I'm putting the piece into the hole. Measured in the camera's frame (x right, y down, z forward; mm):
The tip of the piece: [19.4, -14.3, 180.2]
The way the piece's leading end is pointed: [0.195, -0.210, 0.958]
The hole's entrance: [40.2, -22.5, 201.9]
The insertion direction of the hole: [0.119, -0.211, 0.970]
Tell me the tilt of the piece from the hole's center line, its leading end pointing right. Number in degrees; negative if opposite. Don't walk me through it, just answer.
4
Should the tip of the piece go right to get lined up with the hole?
yes
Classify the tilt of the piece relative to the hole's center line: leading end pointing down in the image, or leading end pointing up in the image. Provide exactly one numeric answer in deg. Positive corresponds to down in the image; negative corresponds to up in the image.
0
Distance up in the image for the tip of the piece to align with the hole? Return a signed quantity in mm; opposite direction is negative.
3.4
